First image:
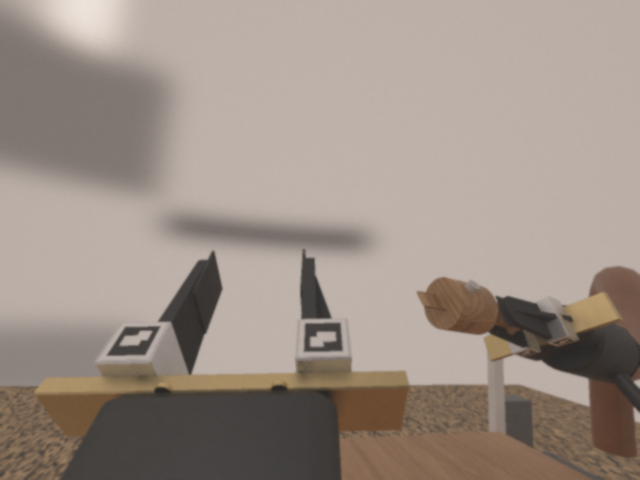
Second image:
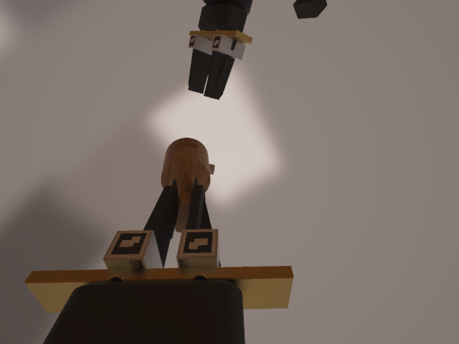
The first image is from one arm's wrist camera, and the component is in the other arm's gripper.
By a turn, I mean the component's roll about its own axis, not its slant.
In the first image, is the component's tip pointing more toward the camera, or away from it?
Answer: toward
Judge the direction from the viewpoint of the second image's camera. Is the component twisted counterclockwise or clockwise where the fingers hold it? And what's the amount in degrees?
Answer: clockwise, 16°
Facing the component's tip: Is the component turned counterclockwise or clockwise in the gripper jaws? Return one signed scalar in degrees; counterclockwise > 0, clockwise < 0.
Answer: 16
